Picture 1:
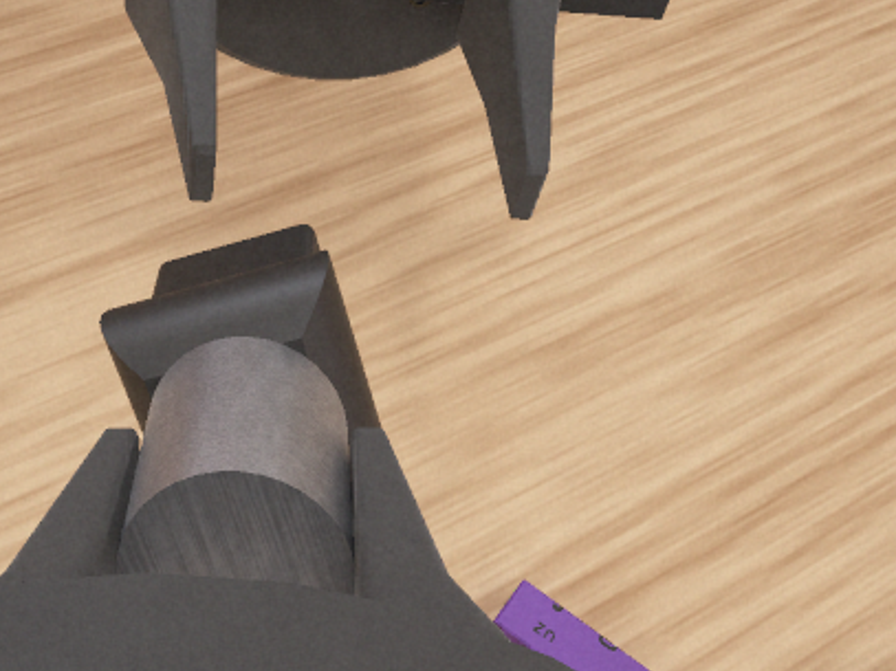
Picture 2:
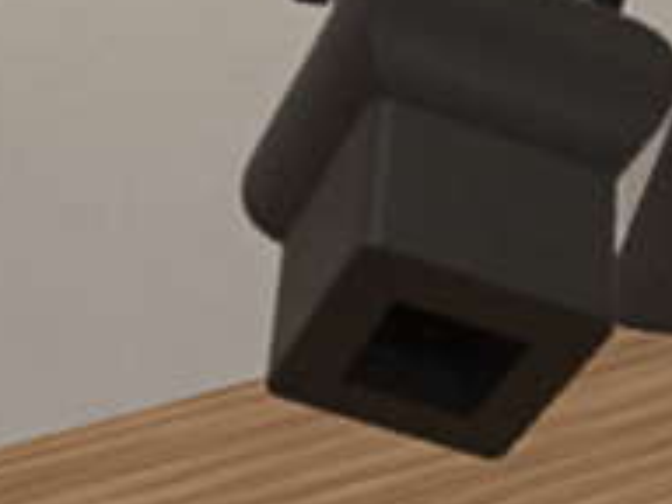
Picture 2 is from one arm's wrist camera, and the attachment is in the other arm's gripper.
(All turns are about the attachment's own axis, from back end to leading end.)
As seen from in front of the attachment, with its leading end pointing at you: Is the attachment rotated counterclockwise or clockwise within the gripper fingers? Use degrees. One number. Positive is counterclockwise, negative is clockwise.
-16
